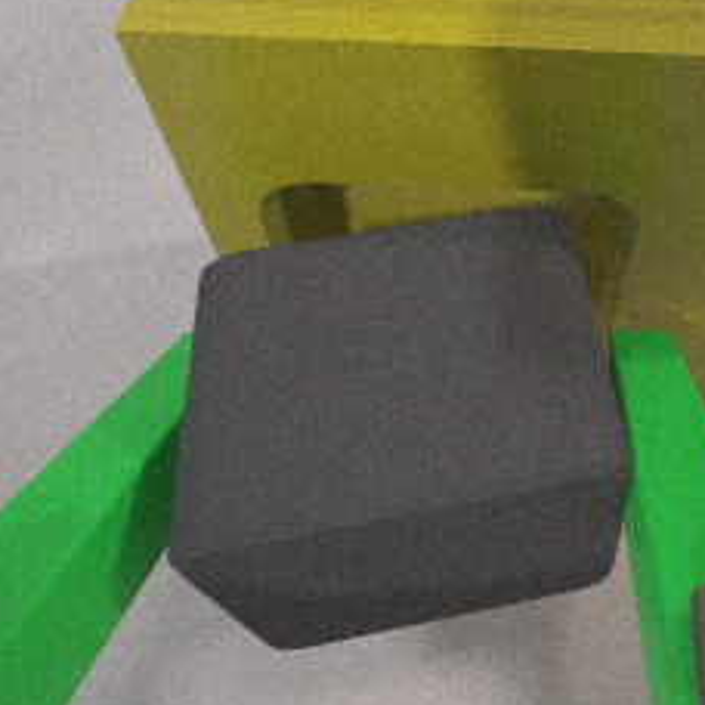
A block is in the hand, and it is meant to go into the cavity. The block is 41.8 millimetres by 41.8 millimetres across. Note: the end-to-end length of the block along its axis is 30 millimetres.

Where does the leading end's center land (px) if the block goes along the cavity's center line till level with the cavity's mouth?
[414, 267]
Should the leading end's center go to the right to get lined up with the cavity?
yes
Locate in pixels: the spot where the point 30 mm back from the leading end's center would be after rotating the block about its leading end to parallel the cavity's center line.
[377, 583]
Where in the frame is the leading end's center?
[408, 317]
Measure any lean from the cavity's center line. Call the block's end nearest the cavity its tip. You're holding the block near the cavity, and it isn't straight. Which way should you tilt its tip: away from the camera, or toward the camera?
toward
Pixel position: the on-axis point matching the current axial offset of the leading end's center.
[450, 334]
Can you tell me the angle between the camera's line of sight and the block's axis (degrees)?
60 degrees
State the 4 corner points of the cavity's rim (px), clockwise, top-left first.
[267, 191], [628, 203], [591, 355], [320, 348]
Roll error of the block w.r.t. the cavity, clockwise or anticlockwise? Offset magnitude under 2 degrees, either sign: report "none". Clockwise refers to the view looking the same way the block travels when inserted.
anticlockwise
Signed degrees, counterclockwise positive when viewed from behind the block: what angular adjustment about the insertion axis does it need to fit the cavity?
-3
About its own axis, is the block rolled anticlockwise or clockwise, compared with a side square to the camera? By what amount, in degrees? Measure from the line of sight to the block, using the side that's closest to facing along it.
anticlockwise, 5 degrees
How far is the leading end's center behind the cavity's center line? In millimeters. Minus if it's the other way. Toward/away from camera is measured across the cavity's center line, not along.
-4
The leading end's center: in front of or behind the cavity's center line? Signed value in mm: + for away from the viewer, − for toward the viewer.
-4
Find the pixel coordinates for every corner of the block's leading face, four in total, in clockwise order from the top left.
[199, 257], [563, 201], [558, 361], [286, 409]
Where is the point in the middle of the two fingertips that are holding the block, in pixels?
[429, 373]
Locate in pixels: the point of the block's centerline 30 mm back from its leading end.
[430, 575]
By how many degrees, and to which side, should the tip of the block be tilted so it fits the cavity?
10° to the right
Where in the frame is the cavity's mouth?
[453, 285]
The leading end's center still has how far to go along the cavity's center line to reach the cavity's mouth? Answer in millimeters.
7 mm
